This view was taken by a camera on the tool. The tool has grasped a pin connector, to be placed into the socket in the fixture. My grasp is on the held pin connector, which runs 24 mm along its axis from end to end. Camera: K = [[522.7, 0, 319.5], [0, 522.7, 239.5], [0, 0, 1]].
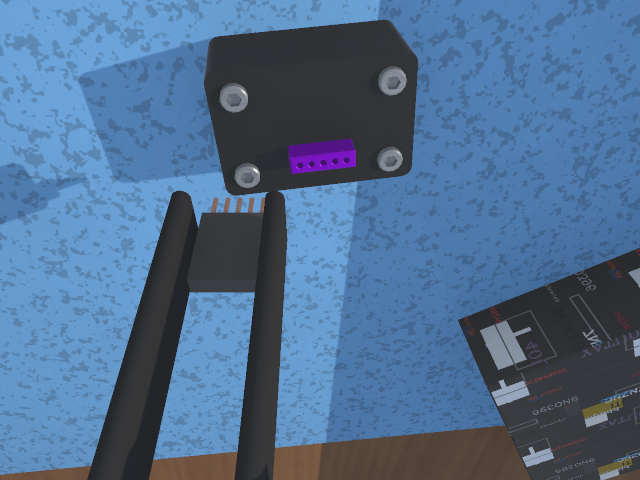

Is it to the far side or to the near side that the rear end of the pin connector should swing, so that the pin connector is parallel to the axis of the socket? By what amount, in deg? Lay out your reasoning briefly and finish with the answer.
Tip at [240, 199]
20 mm back along its center line: [228, 270]
If it were straight, that would be at [240, 261]
The difference has a component of 9.2 px to the far side
At about 4.08 px/mm, that's 9.2 / 4.08 = 2.3 mm
Its rear end leans asin(2.3 / 20) = 7° that way, so its tip points to the near side
=> 7 degrees to the near side
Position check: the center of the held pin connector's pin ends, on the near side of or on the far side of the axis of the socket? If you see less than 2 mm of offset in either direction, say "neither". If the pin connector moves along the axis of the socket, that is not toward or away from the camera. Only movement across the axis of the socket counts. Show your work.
Tip at [240, 199], socket at [323, 163]
Gap along the axis ≈ 4.6 mm
Pushed straight in, it lands at [239, 187]
Its miss has a component of 14.7 px to the far side
Scale that way ≈ 3.91 px/mm
Offset = 14.7 / 3.91 = 3.8 mm
=> Far side
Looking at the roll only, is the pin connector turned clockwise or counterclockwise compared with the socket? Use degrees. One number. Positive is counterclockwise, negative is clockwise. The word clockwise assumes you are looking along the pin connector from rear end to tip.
-3
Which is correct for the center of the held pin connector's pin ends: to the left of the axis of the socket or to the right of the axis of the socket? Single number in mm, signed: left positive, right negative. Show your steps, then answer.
Tip at [240, 199], socket at [323, 163]
Gap along the axis ≈ 4.6 mm
Pushed straight in, it lands at [239, 187]
Its miss has a component of 85.6 px left
Scale that way ≈ 4.6 px/mm
Offset = 85.6 / 4.6 = 18.6 mm
=> 18.6
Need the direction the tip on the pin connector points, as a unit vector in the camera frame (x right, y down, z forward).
[0.00, -0.72, 0.69]
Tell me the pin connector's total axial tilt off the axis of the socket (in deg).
10
